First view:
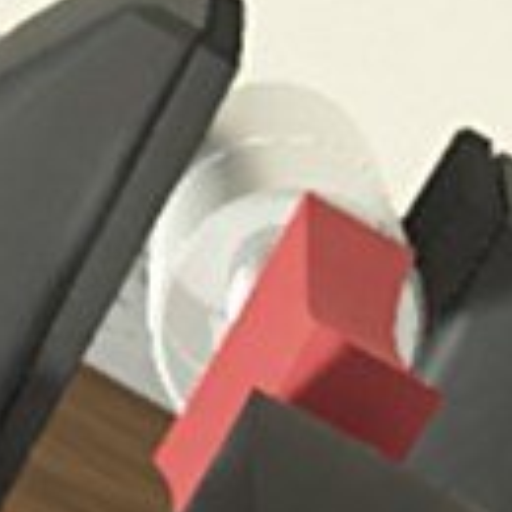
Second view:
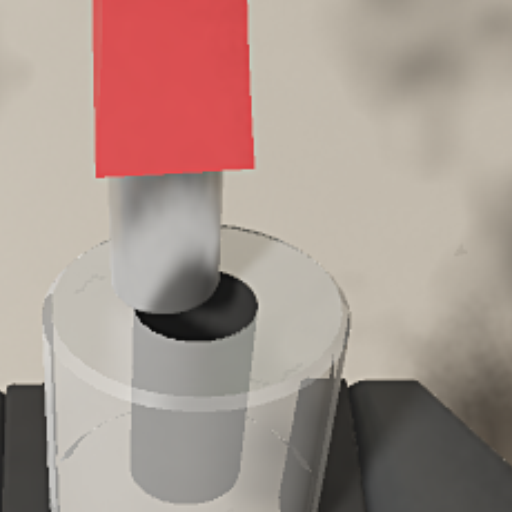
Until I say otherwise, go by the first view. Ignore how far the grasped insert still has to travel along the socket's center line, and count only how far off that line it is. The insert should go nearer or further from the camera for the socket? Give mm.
Further, 2 mm.
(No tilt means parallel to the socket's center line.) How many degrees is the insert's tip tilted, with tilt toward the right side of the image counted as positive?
2°
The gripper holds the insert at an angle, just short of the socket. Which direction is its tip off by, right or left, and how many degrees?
Right, 2 degrees
